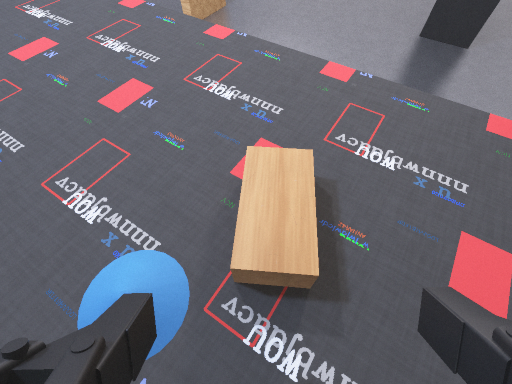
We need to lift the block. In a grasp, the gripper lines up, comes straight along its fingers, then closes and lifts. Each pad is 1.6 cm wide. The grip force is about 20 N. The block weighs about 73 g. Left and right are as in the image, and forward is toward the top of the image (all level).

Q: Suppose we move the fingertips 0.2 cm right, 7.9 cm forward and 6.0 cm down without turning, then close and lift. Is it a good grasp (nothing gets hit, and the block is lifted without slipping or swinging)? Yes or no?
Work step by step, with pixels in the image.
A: Open fingertips: [211, 202] and [336, 200]
Their height above the table: 1.6 cm
Way in: clear.
The fingers overlap it by 2.6 cm from their tips.
Width at the pads: 4.9 cm
Once gripped, the pads press on it about 5° from head-on.
Weight: about 73 g
Center of mass: [276, 211]
The pads can hold that.
Answer: Yes

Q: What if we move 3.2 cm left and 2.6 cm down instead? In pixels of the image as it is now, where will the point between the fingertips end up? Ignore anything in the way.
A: [202, 322]

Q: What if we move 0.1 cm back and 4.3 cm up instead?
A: [309, 278]

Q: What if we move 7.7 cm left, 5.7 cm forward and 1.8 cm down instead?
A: [123, 195]

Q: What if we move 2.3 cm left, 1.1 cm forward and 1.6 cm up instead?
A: [212, 263]

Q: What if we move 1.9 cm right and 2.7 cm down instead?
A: [326, 322]

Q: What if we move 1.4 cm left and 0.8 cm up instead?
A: [244, 308]

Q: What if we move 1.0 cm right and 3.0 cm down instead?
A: [304, 323]

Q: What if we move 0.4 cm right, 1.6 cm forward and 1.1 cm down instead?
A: [291, 272]
